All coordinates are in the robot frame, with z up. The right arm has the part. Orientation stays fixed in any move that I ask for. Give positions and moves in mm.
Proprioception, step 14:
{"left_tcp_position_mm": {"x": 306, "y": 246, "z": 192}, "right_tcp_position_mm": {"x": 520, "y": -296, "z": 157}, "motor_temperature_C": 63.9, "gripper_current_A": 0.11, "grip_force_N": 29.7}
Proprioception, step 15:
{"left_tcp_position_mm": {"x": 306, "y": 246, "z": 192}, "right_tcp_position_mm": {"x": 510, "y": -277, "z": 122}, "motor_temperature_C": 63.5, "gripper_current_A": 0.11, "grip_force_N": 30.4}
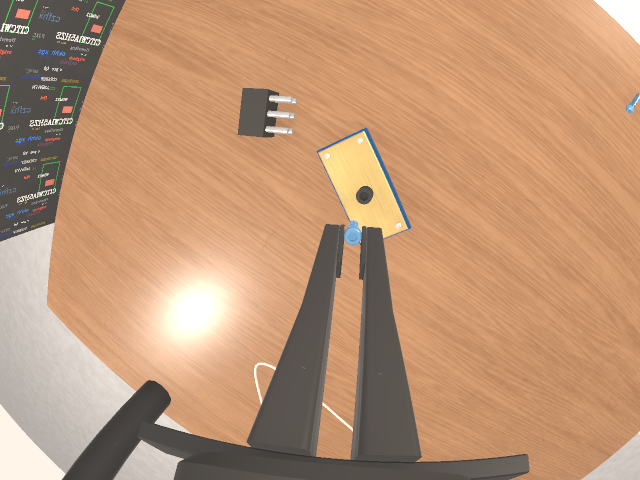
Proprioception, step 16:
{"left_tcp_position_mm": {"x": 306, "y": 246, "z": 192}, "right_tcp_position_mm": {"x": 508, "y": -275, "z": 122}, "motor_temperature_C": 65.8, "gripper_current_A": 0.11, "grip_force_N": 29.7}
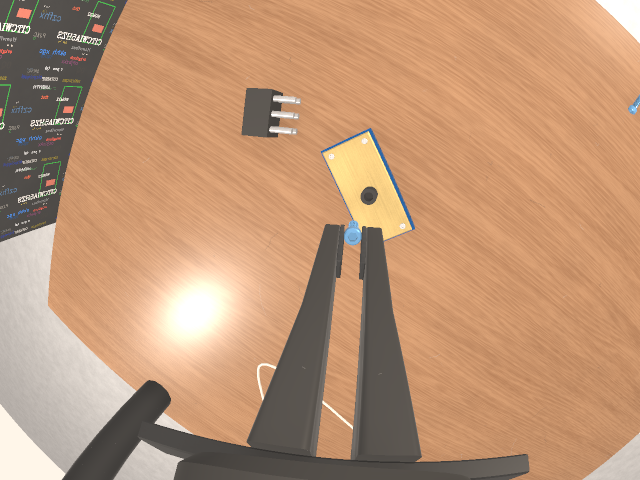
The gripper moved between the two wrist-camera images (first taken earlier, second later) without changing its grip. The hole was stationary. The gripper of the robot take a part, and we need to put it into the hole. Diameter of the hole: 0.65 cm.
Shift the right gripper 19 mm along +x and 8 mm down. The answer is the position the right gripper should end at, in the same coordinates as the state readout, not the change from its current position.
{"x": 527, "y": -275, "z": 114}
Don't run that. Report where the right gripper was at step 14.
{"x": 520, "y": -296, "z": 157}
